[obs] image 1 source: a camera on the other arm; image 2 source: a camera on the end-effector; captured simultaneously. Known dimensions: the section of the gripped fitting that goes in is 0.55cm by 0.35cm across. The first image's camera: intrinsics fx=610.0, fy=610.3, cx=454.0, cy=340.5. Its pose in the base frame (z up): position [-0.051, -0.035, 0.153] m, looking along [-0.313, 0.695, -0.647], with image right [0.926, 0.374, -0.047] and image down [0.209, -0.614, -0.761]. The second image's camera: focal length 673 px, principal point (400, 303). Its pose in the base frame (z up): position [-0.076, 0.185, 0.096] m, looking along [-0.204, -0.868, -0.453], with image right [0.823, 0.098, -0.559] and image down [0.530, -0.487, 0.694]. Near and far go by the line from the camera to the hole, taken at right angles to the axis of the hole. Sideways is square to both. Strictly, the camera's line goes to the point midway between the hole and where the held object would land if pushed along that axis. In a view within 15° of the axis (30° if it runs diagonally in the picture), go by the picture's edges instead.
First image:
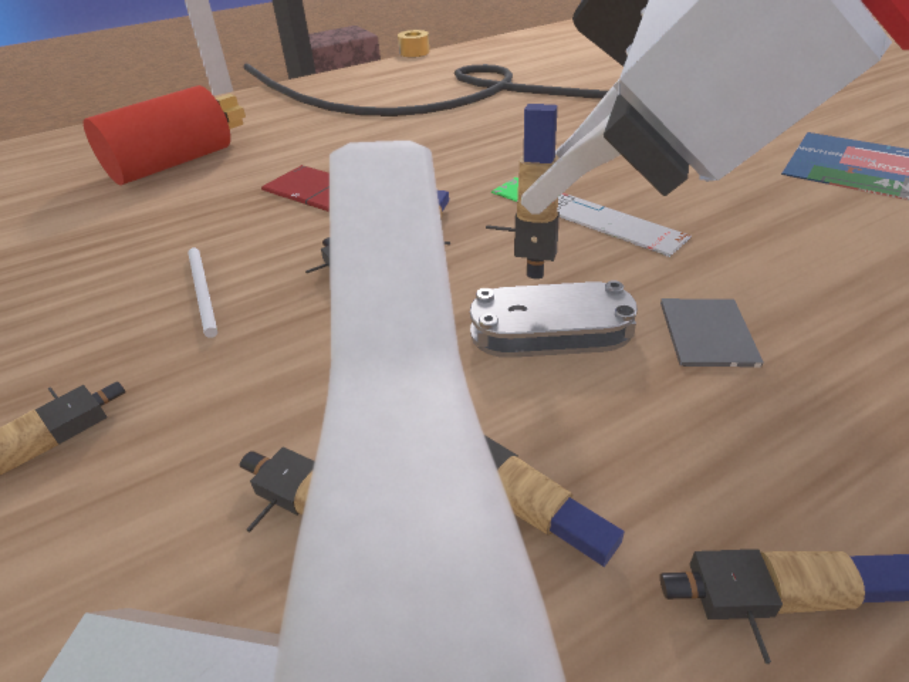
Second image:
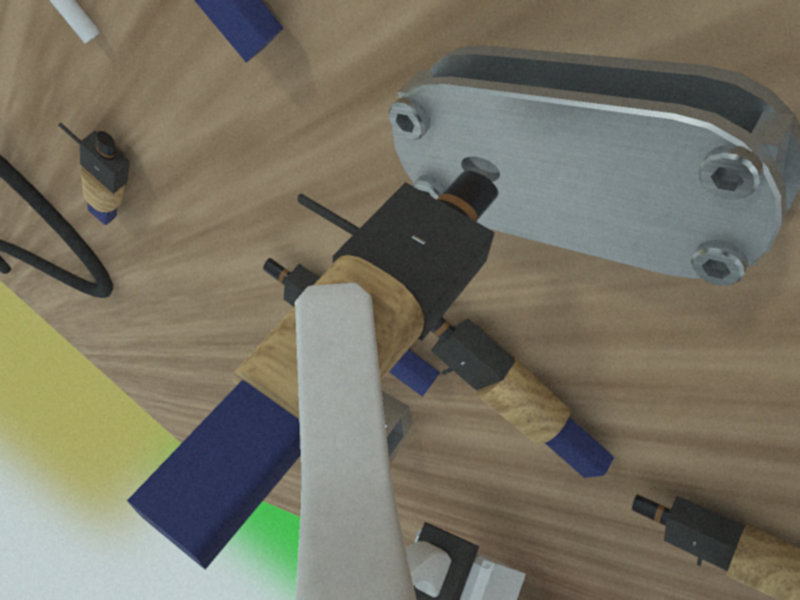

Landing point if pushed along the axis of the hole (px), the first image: (533, 297)
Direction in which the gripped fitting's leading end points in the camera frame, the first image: [0.05, 0.79, 0.61]
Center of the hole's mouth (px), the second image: (480, 169)
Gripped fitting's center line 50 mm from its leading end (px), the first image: (540, 115)

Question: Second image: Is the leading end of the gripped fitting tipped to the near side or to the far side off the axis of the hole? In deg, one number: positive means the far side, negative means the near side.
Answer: +2

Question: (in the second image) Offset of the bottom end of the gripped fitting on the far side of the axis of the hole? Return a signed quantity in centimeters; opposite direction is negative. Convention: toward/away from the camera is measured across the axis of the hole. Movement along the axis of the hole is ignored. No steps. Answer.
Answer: -0.80

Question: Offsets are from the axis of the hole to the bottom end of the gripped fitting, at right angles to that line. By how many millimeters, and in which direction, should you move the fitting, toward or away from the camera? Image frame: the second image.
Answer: 8.0 mm away from the camera

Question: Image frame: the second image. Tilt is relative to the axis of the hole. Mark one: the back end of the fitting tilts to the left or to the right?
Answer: left

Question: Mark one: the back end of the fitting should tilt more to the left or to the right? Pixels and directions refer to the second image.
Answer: right
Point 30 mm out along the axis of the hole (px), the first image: (519, 226)
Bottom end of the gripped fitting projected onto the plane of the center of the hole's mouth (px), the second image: (513, 143)
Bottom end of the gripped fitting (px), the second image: (480, 184)
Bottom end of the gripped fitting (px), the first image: (534, 276)
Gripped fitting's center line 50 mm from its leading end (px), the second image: (185, 514)
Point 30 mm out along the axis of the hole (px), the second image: (353, 321)
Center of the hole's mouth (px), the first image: (517, 309)

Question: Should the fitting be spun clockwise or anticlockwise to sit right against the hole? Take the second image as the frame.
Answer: anticlockwise
